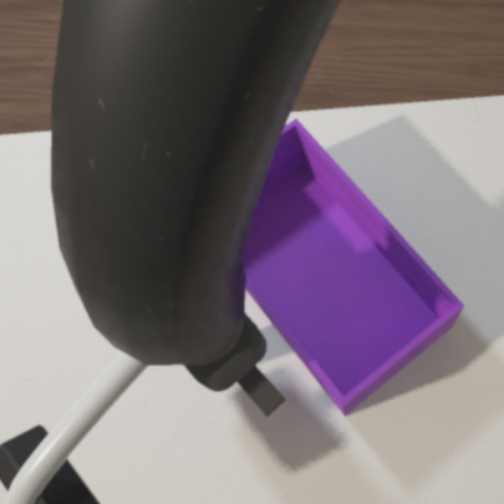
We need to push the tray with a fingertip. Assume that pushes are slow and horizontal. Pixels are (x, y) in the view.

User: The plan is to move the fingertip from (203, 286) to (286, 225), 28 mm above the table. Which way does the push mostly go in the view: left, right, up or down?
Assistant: right

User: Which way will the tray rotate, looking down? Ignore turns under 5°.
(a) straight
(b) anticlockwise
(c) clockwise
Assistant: c
